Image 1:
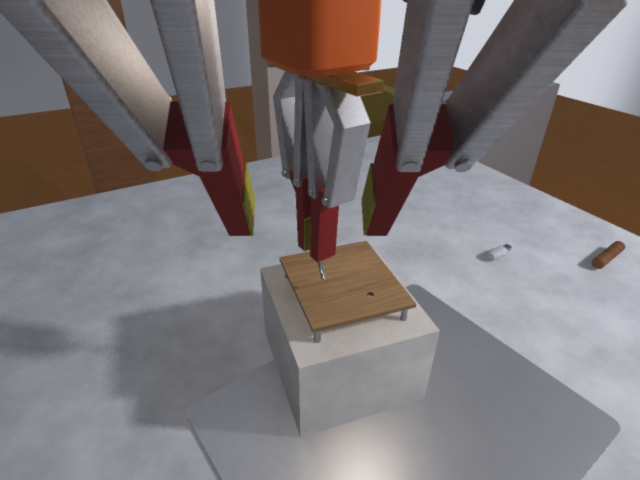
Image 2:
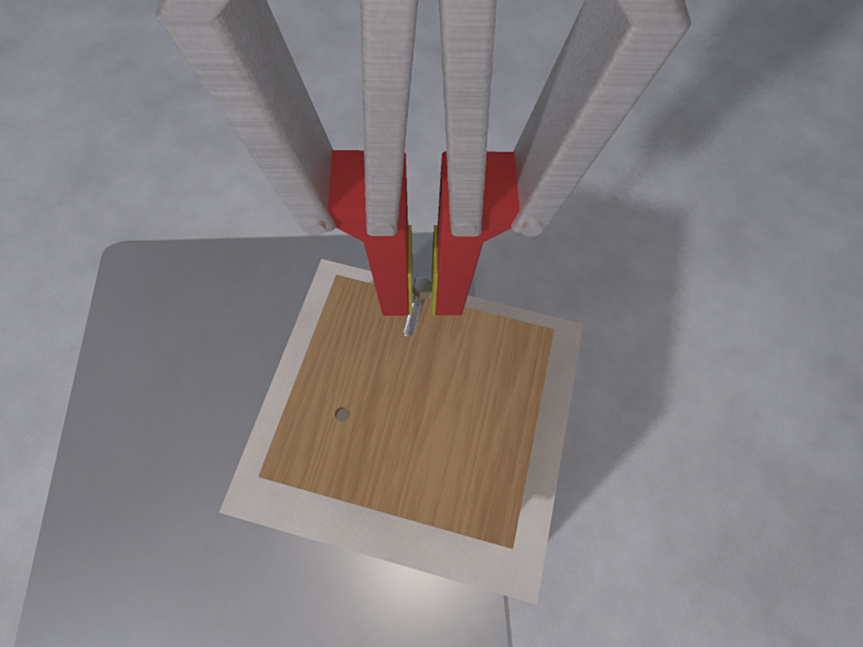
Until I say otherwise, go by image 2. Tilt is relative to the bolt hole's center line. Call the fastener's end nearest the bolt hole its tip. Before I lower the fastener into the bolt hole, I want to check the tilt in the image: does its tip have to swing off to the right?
Yes
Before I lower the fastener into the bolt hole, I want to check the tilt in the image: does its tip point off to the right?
No
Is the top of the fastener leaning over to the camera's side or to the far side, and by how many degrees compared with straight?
To the far side, 5.6 degrees.
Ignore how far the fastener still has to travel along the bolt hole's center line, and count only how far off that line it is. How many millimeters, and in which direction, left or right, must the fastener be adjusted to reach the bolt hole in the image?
30 mm, left
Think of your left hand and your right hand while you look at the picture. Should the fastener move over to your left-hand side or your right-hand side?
It should move over to the left-hand side.
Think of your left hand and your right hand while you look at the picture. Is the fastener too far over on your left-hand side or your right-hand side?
It's too far over on the right-hand side.
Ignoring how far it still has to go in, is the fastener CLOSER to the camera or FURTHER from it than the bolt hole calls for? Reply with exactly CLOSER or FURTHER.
FURTHER
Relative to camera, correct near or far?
Near
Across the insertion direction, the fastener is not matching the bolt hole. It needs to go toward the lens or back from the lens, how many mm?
Toward the lens, 20 mm.
